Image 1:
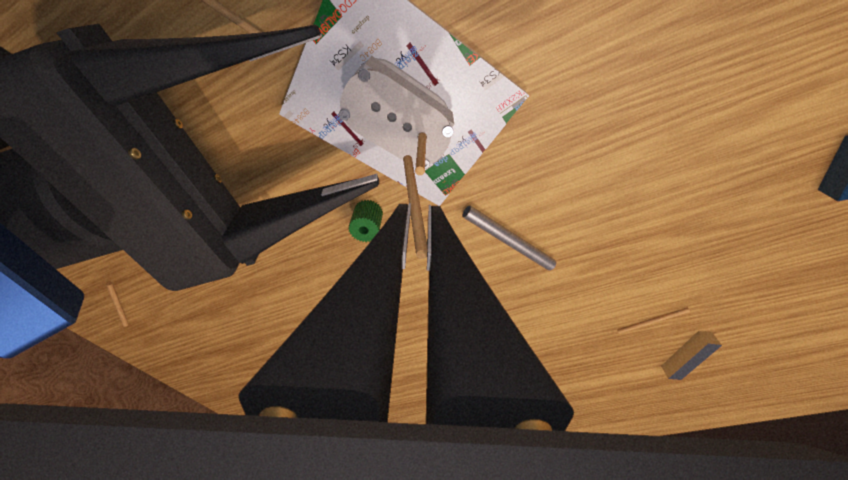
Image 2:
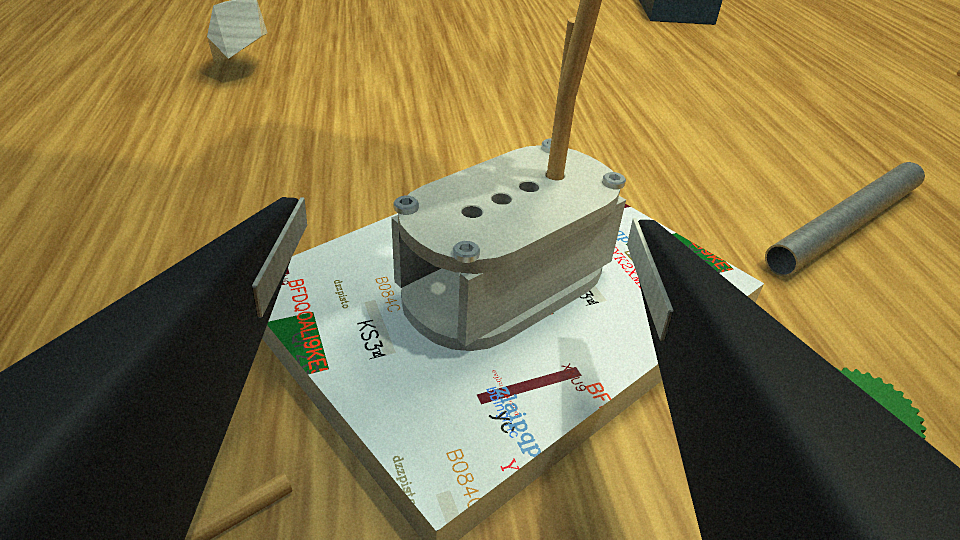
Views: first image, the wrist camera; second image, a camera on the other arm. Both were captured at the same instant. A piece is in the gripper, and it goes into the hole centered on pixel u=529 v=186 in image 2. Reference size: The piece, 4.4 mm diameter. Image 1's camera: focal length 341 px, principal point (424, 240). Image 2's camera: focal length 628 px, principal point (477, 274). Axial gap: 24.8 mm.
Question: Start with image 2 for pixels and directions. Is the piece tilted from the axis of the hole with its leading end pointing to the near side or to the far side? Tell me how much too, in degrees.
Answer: 7 deg to the near side

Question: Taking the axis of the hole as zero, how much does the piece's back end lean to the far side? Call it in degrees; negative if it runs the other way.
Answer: 7

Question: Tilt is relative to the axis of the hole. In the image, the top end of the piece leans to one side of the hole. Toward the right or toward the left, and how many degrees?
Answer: Toward the right, 6°

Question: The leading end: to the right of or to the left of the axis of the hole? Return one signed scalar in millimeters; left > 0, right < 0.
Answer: -6.0

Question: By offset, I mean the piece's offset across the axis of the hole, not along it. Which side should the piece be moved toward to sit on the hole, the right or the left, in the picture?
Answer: left
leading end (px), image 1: (407, 158)
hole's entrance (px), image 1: (407, 127)
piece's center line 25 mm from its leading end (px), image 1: (412, 189)
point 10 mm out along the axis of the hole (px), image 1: (406, 134)
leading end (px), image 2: (567, 92)
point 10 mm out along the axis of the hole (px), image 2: (533, 150)
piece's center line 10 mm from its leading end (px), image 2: (579, 47)
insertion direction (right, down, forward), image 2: [-0.05, 0.77, 0.64]
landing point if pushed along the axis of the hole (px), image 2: (553, 187)
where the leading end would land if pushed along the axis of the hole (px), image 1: (410, 138)
